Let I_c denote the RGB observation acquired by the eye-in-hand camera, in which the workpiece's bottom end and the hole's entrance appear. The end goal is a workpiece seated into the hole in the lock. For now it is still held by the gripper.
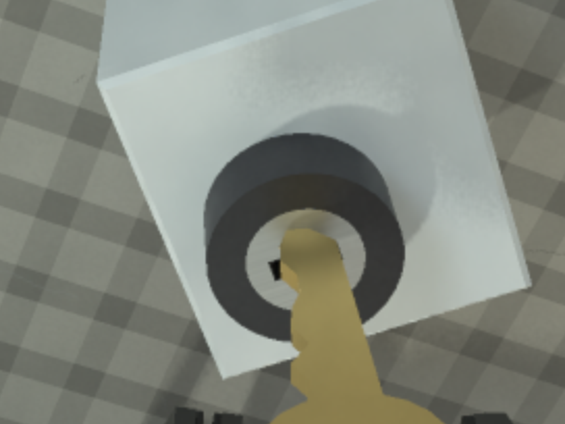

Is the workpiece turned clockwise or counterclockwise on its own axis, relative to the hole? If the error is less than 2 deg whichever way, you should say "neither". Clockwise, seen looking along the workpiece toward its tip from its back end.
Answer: Clockwise
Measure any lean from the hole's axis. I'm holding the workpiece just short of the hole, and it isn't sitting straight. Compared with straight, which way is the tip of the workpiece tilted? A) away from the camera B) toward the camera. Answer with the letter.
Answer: B
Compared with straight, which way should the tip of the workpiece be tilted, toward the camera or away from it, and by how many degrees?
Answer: Away from the camera, 3°
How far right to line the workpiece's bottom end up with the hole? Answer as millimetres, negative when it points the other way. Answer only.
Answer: 0.5
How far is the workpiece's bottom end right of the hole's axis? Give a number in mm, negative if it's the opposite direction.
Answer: -0.5
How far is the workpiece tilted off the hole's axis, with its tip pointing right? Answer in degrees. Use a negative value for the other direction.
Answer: -2
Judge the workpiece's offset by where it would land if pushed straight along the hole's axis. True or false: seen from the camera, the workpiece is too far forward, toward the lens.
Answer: True
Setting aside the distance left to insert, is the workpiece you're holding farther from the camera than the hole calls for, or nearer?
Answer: Nearer
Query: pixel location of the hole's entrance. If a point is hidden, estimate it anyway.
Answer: (305, 260)
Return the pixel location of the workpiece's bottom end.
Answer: (297, 237)
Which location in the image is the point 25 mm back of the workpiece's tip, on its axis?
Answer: (333, 379)
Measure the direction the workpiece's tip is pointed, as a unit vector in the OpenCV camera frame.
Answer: [-0.09, -0.47, 0.88]
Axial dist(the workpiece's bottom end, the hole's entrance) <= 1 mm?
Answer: Yes
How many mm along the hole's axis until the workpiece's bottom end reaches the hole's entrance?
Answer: 0.3 mm
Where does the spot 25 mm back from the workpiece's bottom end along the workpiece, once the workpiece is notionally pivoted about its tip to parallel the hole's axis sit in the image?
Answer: (321, 370)
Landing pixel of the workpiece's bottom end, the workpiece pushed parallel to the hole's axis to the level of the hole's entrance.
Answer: (297, 236)
